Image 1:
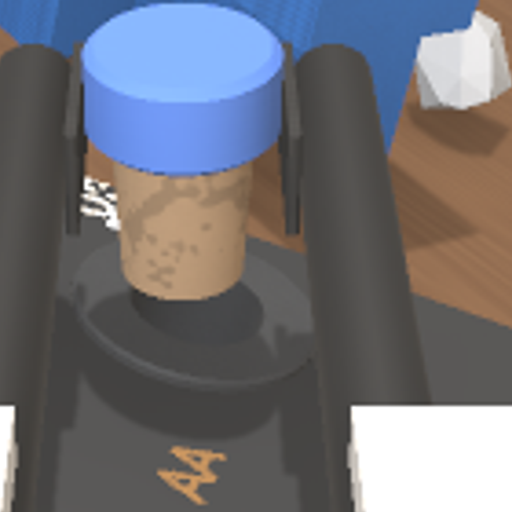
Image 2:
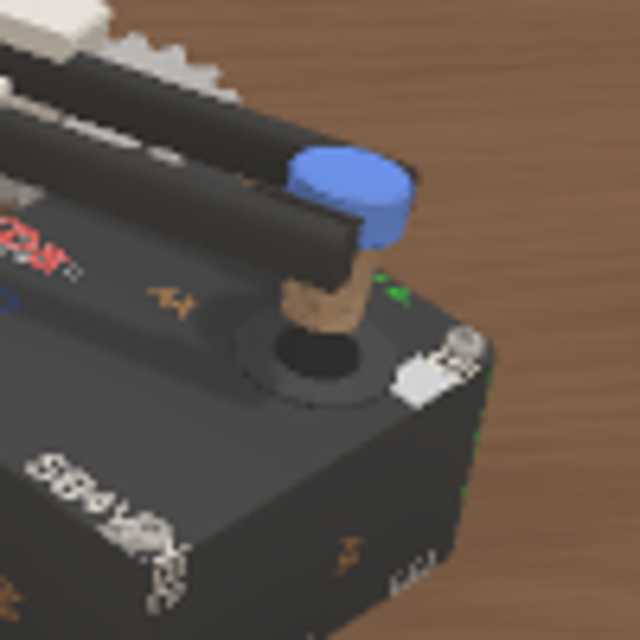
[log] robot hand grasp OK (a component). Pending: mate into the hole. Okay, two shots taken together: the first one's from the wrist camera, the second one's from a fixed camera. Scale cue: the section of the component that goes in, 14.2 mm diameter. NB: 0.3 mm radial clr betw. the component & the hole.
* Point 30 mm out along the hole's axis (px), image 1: [257, 57]
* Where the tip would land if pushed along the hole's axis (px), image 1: [172, 306]
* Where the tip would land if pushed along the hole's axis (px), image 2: [315, 340]
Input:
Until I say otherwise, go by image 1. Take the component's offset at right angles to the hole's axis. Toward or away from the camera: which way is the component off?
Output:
Toward the camera
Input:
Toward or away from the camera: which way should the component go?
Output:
Away from the camera
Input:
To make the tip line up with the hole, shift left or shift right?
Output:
Right
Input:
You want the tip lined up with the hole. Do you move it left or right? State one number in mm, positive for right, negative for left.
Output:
+2.4
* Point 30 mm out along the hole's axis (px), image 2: [347, 204]
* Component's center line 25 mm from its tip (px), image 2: [352, 177]
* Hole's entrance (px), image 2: [317, 351]
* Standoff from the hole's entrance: 5.4 mm
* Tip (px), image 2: [320, 314]
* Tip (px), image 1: [182, 264]
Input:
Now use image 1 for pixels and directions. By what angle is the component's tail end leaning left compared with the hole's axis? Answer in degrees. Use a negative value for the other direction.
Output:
+11
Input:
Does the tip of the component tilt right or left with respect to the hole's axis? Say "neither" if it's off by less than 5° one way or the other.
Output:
Right
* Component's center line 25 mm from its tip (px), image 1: [182, 54]
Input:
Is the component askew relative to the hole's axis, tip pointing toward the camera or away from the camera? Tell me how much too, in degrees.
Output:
Away, 3°
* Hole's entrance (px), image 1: [197, 302]
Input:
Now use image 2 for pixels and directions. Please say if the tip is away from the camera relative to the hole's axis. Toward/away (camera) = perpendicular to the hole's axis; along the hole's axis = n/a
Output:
Yes
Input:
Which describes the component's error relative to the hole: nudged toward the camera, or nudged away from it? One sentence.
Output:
It's nudged away from the camera.
